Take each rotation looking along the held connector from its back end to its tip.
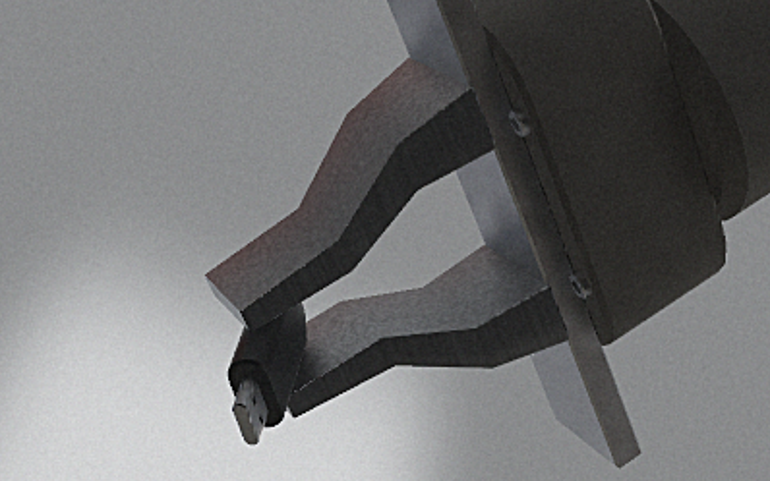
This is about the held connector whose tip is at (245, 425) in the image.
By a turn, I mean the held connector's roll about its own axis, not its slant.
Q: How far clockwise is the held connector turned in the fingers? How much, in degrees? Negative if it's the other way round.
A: -6
